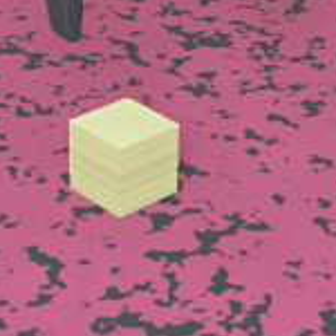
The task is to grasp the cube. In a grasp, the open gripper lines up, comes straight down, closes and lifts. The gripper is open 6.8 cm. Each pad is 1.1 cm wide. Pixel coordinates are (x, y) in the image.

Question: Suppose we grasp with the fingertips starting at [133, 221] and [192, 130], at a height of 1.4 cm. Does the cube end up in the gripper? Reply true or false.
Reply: false
